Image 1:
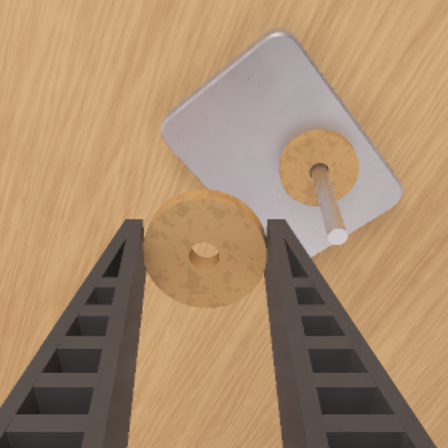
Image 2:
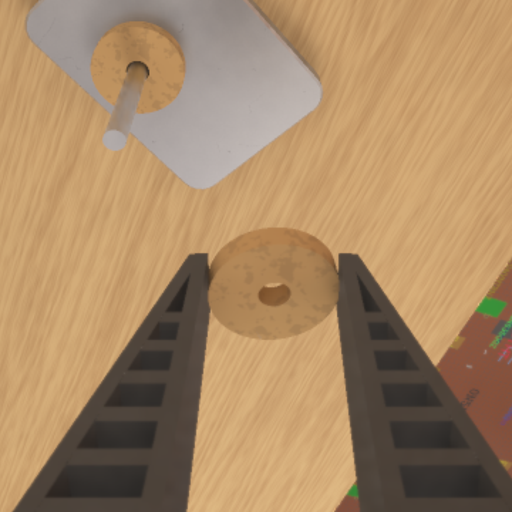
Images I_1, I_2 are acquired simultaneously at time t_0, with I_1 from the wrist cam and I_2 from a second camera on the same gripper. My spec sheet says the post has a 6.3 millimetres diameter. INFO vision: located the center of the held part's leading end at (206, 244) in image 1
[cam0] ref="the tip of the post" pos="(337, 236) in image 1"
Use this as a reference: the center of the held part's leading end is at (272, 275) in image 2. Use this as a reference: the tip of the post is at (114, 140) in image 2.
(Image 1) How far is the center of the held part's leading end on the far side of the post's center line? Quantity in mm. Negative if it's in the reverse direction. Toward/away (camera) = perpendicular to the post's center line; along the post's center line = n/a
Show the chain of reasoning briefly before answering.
Image 1: leading end at (206, 244), post at (337, 236)
Image 2: leading end at (272, 275), post at (114, 140)
Let g be the gap along the axis, d the offset away from image 1's camera, and s the offset to the right in image 1
s ≈ -36.9 mm
In image 1 it looks -6.9 mm out along the axis: 0.55 g + 0.82 d + 0.15 s = -6.9
In image 2 it looks 19.0 mm out along the axis: 0.5 g - 0.74 d + 0.46 s = 19.0
Solving: g = 34.9 mm, d = -25.1 mm
So: -25.1

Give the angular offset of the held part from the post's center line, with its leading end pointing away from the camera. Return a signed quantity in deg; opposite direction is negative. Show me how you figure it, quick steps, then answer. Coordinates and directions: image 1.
Leading end at (206, 244)
10 mm back along its center line: (202, 264)
If it were straight, that would be at (204, 267)
The difference has a component of 3.3 px closer to the camera
At about 3.48 px/mm, that's 3.3 / 3.48 = 0.9 mm
Its rear end leans asin(0.9 / 10) = 5° that way, so its leading end points farther from the camera
So: 5

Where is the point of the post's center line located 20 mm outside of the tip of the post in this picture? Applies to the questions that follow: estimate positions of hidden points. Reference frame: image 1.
(348, 273)

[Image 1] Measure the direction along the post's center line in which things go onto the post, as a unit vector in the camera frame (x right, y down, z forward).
[0.04, -0.54, 0.84]

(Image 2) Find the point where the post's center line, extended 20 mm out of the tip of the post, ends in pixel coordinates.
(101, 179)

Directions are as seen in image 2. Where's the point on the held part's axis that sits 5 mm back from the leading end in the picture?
(274, 291)

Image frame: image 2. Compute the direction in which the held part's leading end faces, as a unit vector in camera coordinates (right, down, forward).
[-0.09, -0.55, 0.83]

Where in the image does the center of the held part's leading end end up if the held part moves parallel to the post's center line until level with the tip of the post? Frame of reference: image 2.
(267, 195)

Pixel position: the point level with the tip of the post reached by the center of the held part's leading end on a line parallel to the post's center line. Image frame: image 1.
(210, 182)

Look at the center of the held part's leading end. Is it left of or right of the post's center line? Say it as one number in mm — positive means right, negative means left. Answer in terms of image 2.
43.1
